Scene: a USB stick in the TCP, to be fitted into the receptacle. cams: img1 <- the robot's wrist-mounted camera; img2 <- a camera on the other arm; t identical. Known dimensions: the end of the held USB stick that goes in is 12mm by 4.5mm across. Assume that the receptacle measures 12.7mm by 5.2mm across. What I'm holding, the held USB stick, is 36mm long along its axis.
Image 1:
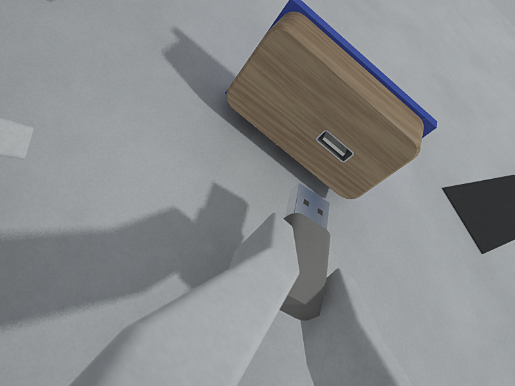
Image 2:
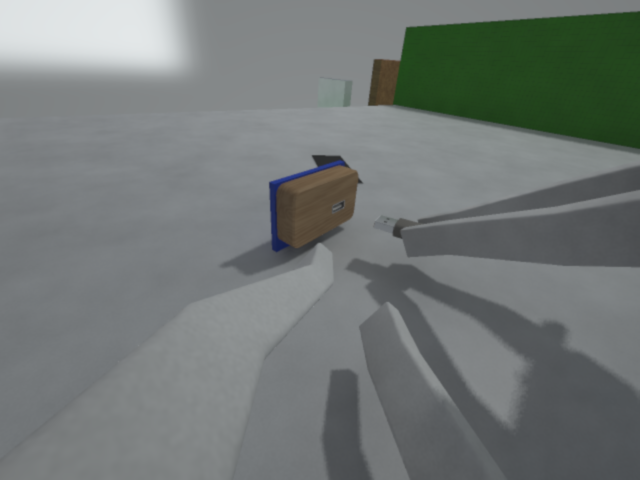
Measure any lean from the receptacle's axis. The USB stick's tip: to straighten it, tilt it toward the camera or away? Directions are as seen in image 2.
Away, by 11°.
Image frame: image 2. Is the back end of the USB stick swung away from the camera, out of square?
Yes
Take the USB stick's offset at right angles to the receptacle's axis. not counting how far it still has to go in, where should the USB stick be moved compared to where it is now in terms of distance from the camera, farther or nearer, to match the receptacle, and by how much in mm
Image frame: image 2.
farther, 2.2 mm
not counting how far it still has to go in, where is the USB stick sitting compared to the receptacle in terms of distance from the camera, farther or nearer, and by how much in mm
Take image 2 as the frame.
nearer, 2.2 mm
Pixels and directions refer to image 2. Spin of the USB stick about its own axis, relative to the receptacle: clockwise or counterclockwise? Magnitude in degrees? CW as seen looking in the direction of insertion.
Clockwise, 4°
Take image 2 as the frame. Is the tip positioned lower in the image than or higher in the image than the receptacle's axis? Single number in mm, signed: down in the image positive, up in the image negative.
-0.6
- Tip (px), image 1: (310, 196)
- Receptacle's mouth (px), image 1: (334, 146)
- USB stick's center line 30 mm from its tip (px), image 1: (297, 285)
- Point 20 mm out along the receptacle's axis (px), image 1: (320, 180)
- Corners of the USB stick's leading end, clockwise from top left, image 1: (289, 189), (299, 182), (330, 202), (320, 209)
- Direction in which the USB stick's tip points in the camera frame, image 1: [0.19, -0.73, 0.65]
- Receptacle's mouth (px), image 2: (338, 206)
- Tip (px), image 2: (376, 221)
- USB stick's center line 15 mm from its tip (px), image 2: (401, 228)
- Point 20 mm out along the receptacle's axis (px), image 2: (363, 216)
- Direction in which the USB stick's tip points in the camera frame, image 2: [-0.87, -0.30, 0.38]
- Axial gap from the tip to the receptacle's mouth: 31.0 mm
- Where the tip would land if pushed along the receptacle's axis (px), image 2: (337, 205)
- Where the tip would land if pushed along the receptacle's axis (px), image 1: (334, 140)
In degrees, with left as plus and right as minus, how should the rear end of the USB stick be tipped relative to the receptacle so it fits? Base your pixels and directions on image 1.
+11°
